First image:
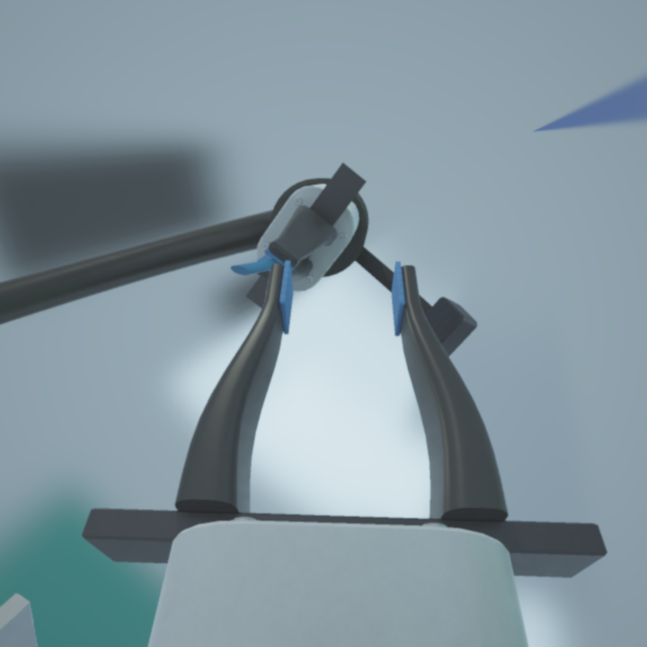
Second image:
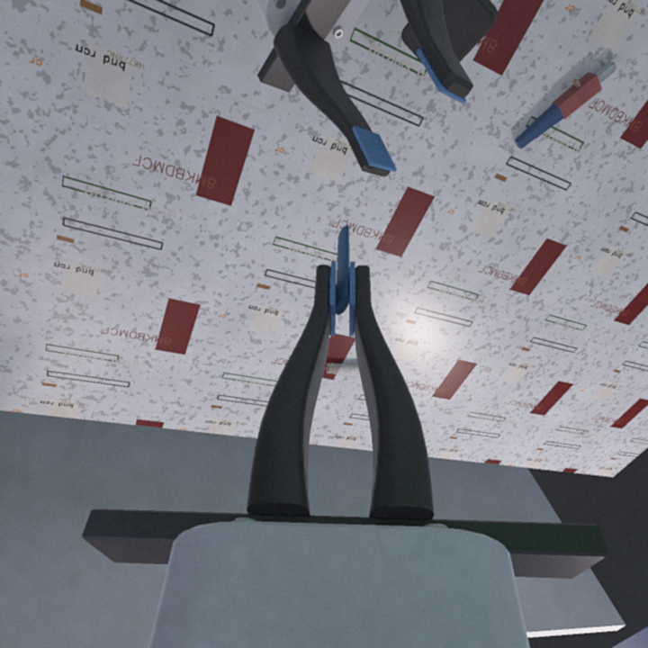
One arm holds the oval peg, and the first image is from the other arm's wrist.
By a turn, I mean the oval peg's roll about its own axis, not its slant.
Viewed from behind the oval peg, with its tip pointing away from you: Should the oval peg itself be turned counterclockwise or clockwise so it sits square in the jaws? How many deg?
Counterclockwise, 23.8 degrees
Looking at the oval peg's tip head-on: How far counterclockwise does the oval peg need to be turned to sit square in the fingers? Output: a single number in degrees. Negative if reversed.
-23.8
